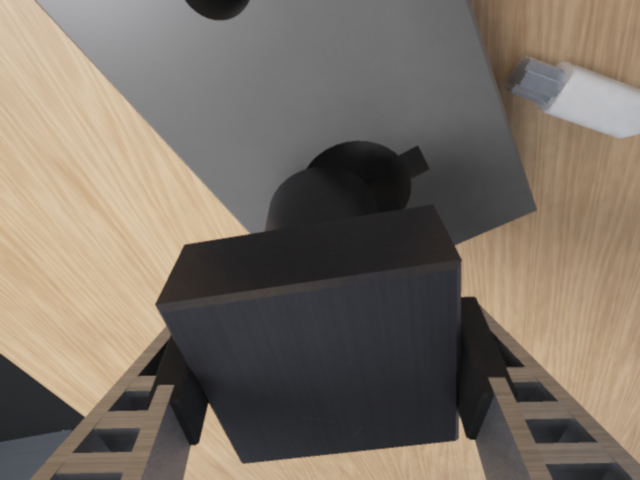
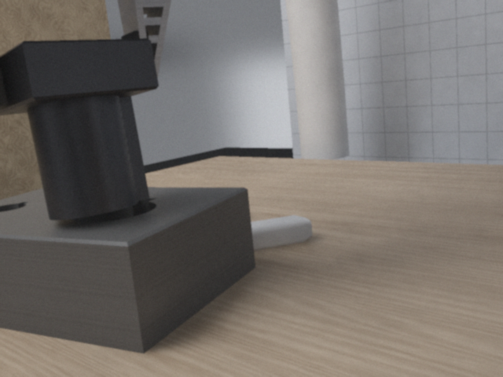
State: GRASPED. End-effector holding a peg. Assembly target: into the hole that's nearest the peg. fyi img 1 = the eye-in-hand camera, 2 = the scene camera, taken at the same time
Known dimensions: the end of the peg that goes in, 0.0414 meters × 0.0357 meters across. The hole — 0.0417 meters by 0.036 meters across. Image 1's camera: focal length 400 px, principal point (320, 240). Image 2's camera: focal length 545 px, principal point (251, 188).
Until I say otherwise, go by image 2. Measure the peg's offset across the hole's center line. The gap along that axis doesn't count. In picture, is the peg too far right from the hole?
No
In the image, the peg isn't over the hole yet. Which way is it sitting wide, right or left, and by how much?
Left, 8.0 mm
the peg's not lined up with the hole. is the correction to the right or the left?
to the right
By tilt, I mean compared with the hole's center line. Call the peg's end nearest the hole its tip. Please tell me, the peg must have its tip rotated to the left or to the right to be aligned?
To the left.
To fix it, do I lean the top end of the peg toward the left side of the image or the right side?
Right side
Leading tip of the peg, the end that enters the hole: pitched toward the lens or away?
Toward the lens
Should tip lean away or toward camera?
away
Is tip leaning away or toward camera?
toward
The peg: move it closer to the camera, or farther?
Farther
